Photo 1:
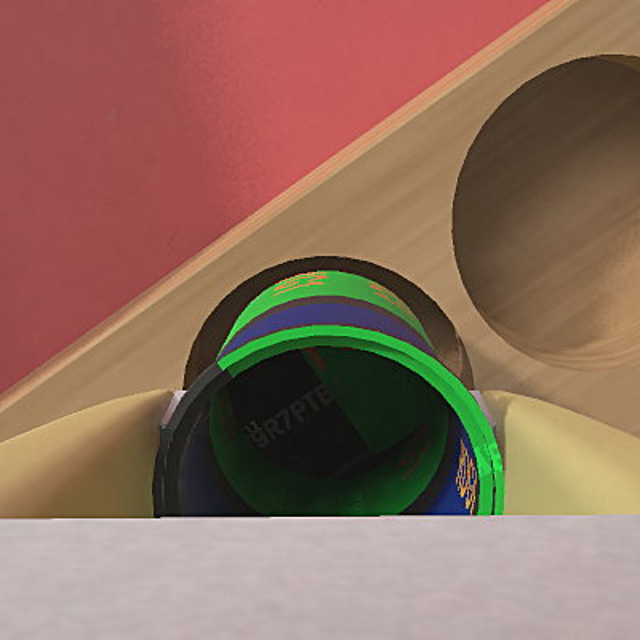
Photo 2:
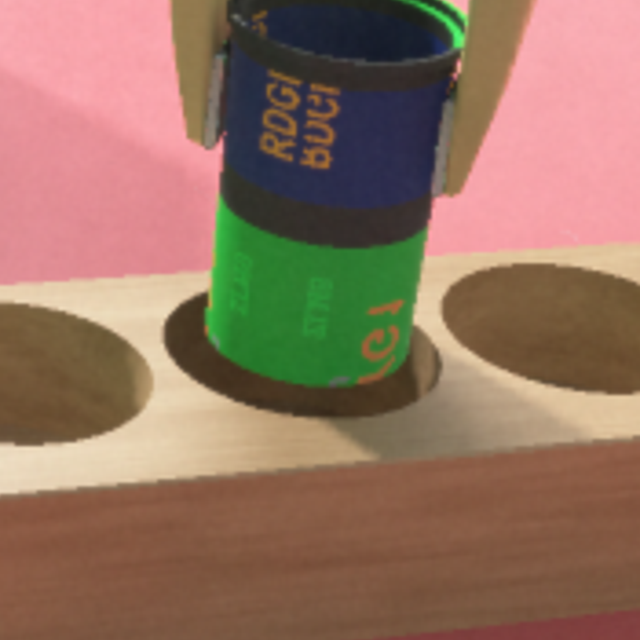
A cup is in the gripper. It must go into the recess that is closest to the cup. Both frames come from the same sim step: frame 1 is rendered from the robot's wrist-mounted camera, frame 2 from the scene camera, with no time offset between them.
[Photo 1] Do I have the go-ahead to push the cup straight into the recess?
Yes. It's lined up and straight, so guide it straight in.
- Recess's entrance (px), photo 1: (330, 405)
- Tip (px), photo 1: (329, 380)
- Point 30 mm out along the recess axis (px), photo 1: (330, 463)
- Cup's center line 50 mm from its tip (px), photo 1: (330, 482)
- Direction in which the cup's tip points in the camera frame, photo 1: [-0.07, -0.39, 0.92]
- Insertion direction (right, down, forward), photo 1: [-0.07, -0.39, 0.92]
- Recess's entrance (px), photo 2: (301, 347)
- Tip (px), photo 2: (306, 335)
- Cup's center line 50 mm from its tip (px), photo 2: (344, 53)
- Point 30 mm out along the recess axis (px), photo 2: (324, 179)
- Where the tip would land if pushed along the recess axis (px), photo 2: (306, 336)
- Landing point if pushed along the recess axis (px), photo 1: (329, 380)
